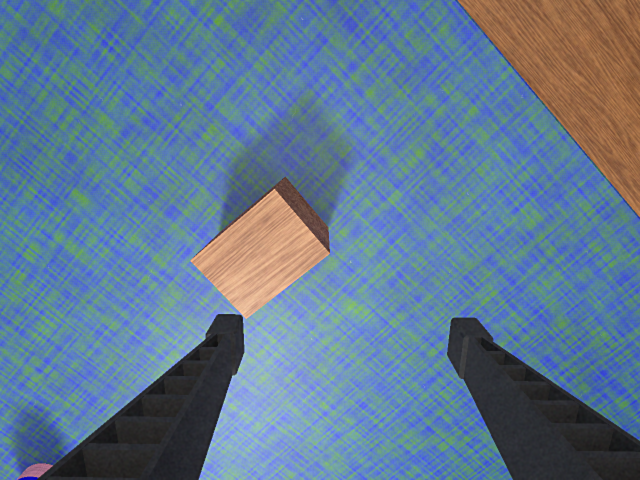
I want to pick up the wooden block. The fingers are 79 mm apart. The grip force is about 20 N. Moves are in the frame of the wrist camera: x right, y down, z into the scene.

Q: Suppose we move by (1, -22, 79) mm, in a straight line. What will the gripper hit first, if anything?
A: Nothing

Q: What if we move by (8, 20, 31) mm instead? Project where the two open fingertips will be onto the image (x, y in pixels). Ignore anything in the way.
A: (274, 359) and (443, 362)

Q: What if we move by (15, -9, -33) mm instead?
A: (270, 331) and (534, 335)

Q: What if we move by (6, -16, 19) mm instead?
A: (266, 287) and (447, 289)

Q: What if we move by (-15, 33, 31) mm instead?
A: (225, 388) and (394, 391)

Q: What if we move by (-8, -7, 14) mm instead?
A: (231, 309) and (418, 312)

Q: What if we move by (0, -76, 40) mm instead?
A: (260, 159) and (421, 161)

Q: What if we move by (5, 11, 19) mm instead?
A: (265, 349) and (445, 352)

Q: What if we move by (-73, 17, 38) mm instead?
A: (108, 349) and (270, 352)
